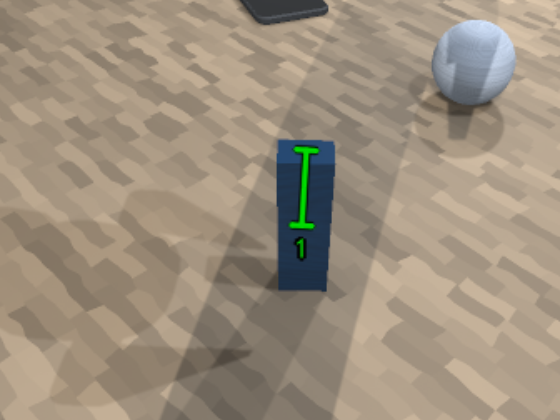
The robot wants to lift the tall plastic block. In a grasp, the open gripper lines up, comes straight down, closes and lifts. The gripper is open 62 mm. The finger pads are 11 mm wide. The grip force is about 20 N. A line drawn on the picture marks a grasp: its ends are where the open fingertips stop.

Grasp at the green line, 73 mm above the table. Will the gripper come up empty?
No.
